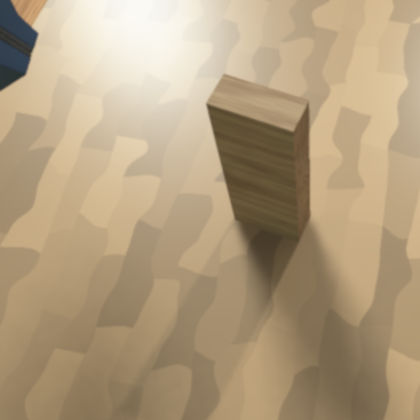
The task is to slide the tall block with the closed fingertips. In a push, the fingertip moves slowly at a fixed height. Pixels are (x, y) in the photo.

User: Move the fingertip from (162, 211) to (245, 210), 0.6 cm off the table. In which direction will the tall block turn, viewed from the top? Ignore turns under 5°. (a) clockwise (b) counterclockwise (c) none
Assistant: c

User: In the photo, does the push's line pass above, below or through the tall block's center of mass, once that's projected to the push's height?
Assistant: Through it

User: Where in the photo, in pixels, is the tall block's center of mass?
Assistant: (266, 169)
